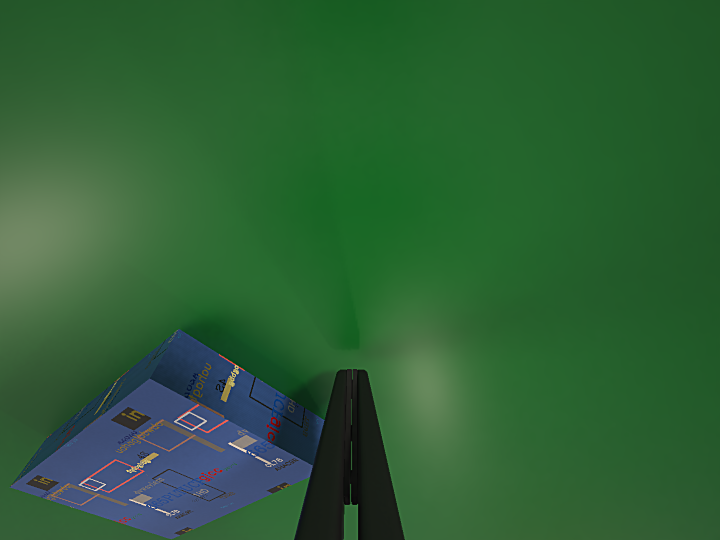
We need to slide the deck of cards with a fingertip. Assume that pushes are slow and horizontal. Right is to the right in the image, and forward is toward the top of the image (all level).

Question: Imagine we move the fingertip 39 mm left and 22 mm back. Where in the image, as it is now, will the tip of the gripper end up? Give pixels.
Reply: (248, 413)

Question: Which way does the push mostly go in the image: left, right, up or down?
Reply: left

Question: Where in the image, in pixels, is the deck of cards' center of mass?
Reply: (174, 453)

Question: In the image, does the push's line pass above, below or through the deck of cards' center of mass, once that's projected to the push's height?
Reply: Through it

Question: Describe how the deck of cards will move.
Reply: It slides along with almost no turn.
